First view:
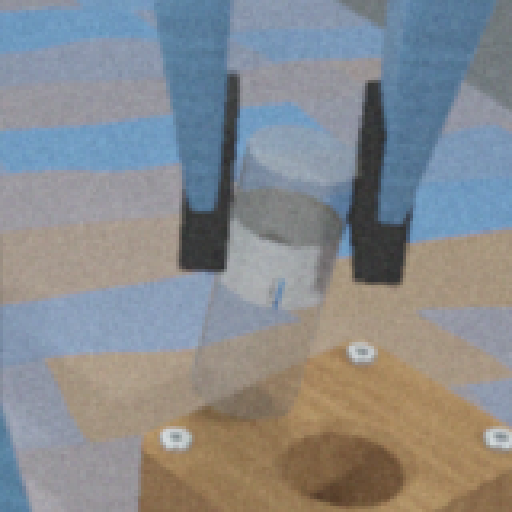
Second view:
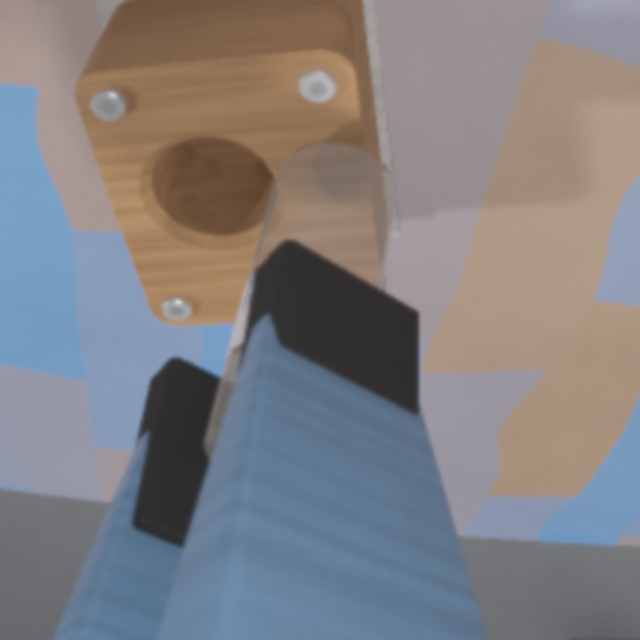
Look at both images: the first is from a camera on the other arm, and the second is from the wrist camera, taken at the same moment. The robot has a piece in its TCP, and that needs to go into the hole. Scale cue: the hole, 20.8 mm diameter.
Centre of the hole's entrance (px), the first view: (343, 461)
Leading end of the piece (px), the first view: (242, 391)
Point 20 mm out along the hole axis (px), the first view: (356, 363)
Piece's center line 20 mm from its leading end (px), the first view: (267, 297)
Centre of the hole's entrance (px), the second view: (212, 195)
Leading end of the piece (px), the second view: (337, 183)
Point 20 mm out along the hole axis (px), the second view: (190, 282)
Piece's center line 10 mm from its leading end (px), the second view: (326, 231)
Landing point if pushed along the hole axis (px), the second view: (339, 167)
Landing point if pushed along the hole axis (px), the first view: (240, 409)
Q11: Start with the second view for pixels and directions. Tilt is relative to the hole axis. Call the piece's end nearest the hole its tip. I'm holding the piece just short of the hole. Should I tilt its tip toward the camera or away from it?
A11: Away from the camera.
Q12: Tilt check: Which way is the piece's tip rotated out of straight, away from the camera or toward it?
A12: The tip is rotated 7° toward the camera.
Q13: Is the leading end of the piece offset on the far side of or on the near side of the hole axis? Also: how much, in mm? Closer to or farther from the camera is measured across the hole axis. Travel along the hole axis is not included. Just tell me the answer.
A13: Near side, 10 mm
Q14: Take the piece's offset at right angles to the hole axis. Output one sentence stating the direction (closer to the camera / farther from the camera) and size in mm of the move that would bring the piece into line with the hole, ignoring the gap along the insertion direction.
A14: Move it 10 mm farther from the camera.
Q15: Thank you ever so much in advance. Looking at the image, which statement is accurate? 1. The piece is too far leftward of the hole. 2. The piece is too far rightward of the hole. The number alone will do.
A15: 2
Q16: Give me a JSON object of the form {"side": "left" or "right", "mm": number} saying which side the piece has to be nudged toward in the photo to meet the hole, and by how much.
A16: {"side": "left", "mm": 19}
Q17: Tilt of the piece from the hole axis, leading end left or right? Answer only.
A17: Right
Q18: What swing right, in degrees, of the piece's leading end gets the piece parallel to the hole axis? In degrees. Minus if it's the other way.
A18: -4
